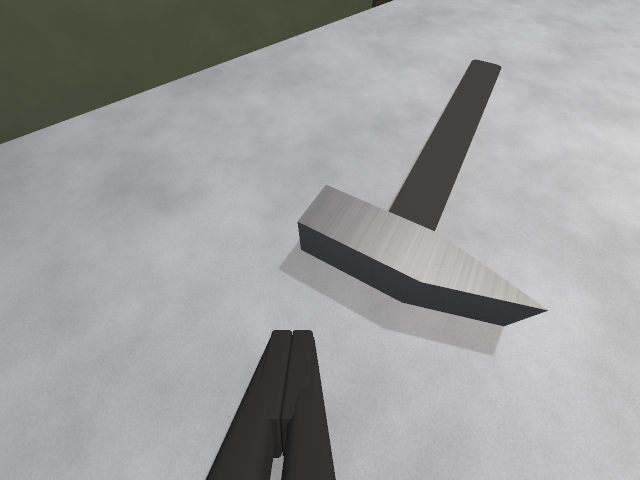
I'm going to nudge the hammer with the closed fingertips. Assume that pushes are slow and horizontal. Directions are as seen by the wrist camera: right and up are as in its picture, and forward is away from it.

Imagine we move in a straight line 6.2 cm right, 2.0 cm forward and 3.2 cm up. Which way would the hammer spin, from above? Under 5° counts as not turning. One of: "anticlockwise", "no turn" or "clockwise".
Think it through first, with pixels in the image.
The push goes from (293, 346) to (428, 261).
In the image, it goes mostly right.
The center of mass is at (396, 235). Projected to the push's height, it's at (394, 239).
The push's line passes below the center of mass.
Pushing right, below the center of mass, turns it counterclockwise.
Answer: anticlockwise

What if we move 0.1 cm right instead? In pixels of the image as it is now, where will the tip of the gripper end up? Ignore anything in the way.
(295, 346)
